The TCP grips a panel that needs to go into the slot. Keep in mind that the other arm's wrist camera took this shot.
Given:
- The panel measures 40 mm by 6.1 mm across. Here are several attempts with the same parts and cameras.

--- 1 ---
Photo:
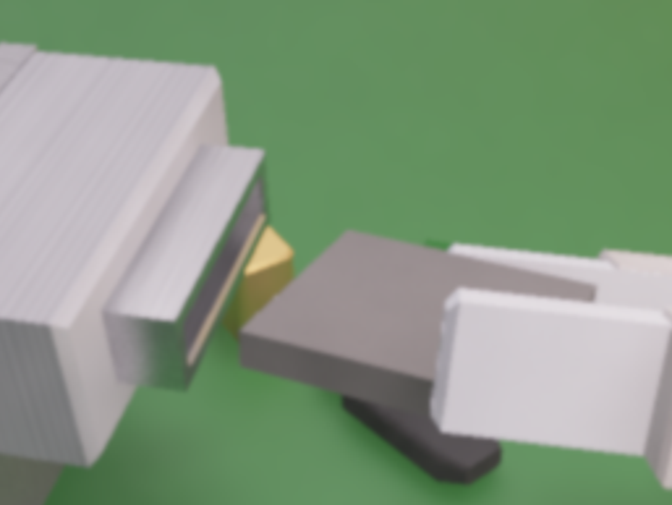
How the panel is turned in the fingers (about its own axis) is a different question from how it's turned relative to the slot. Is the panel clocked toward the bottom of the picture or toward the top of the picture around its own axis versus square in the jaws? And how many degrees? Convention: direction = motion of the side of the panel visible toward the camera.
down, 18.7°

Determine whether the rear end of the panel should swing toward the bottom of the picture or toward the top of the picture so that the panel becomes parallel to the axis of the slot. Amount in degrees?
up, 5.8°

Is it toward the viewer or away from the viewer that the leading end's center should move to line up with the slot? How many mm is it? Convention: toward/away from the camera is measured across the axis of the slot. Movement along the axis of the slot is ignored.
toward, 0.4 mm
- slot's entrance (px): (227, 265)

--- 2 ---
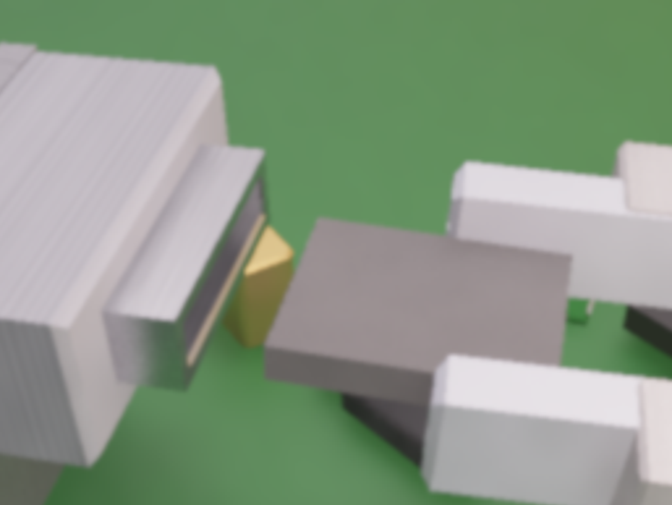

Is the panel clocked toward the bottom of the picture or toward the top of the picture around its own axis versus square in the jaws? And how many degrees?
up, 4.7°

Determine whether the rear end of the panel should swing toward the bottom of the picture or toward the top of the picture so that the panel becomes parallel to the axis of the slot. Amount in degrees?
up, 1.7°

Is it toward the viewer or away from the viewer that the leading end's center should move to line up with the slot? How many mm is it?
toward, 2.5 mm
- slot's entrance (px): (227, 265)

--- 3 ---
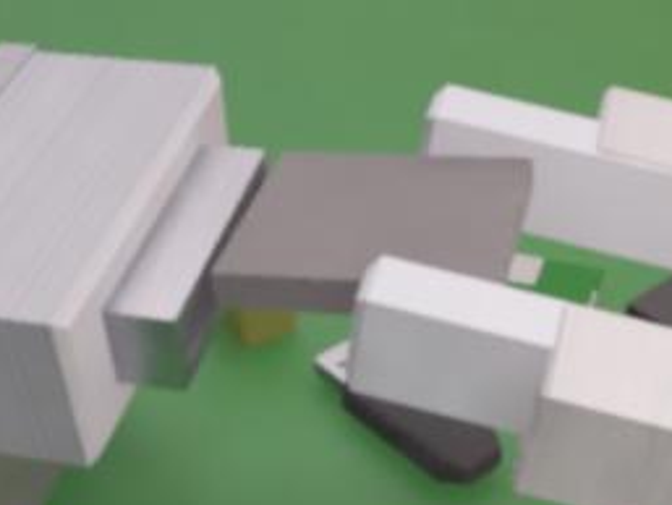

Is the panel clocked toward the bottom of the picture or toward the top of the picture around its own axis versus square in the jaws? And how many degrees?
up, 3.4°

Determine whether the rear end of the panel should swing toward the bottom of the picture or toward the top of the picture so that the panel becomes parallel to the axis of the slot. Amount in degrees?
down, 3.5°

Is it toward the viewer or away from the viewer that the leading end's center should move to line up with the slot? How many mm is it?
toward, 7.6 mm
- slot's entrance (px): (227, 265)

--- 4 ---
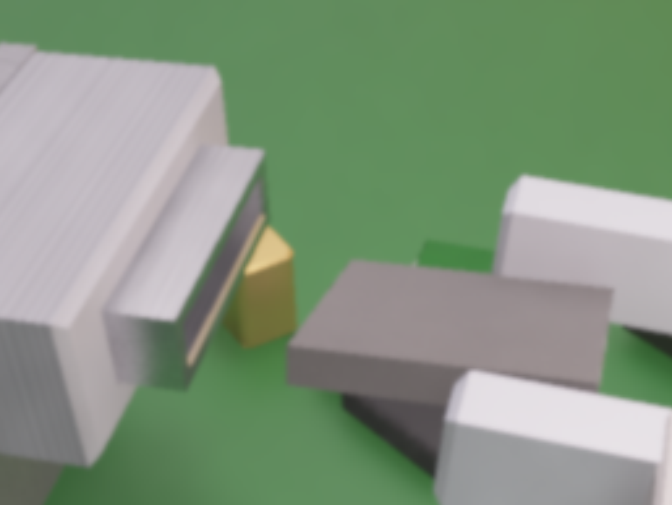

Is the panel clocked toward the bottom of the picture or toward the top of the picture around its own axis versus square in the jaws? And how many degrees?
up, 16.7°

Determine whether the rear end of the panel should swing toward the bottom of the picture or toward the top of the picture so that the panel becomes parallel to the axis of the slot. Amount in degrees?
down, 0.5°

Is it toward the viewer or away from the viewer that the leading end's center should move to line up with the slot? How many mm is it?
away, 4.0 mm
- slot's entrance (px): (227, 265)

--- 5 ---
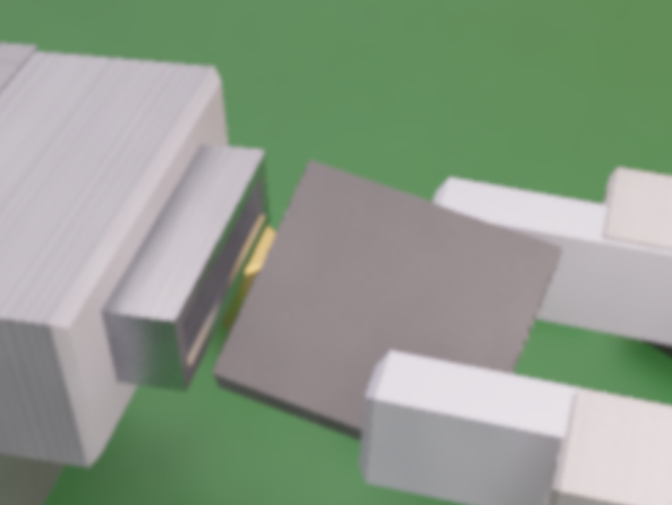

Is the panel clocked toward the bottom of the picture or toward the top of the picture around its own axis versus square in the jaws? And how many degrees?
down, 27.5°

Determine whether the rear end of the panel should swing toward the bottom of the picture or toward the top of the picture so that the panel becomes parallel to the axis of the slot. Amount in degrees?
up, 12.2°

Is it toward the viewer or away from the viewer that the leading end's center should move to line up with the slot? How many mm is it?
toward, 3.4 mm
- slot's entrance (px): (227, 265)

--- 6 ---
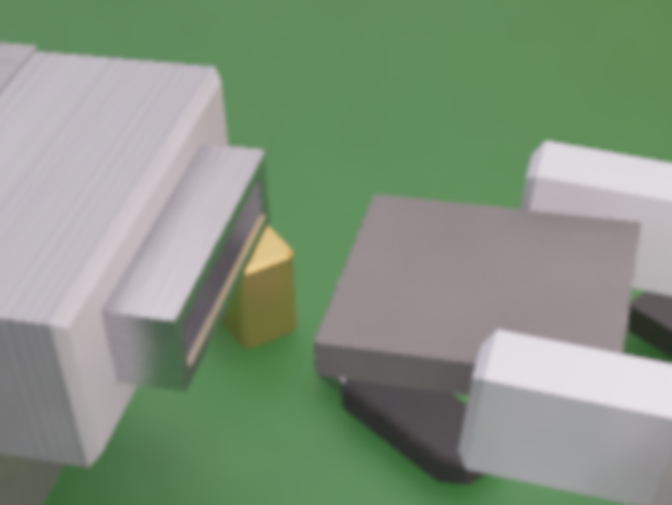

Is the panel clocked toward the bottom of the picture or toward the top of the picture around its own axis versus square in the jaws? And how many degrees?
0.0°

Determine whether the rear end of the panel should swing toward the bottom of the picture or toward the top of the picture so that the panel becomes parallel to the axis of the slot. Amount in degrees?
0.0°

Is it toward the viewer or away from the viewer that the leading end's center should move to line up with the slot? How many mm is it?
0.0 mm
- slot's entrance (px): (227, 265)

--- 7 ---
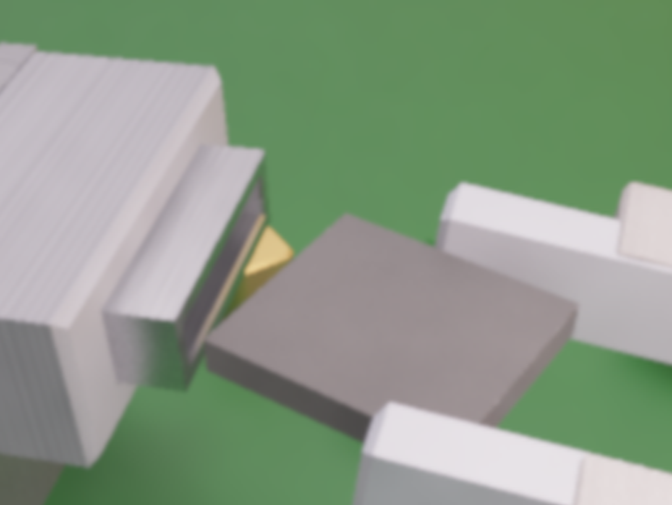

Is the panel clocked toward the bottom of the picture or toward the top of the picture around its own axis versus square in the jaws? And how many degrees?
down, 0.5°

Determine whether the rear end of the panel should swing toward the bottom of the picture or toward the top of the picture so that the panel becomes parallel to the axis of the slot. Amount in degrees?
up, 13.6°

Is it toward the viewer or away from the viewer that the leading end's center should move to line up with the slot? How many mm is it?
toward, 1.9 mm
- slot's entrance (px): (227, 265)

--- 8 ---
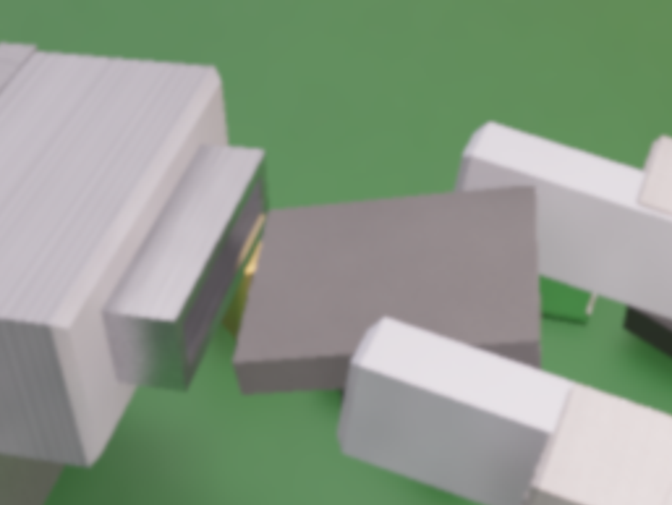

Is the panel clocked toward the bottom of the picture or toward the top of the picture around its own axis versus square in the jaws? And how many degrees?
down, 1.6°

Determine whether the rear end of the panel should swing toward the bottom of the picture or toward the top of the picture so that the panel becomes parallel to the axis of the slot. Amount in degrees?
down, 11.1°

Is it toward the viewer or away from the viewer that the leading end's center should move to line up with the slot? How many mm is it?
away, 5.3 mm
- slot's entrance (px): (227, 265)
